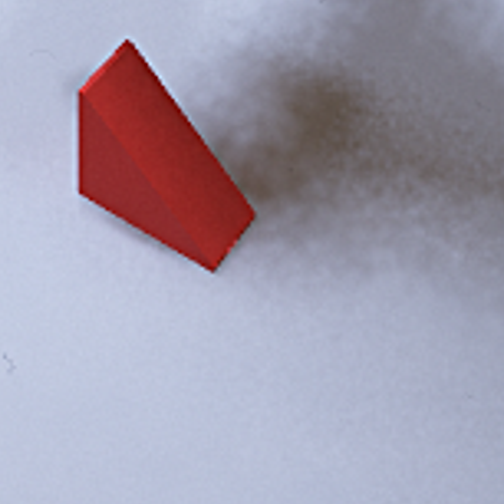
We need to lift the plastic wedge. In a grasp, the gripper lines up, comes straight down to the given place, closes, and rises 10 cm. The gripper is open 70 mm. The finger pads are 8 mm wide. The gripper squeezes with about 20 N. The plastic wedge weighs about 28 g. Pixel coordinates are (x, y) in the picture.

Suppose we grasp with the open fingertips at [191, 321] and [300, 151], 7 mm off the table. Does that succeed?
No.
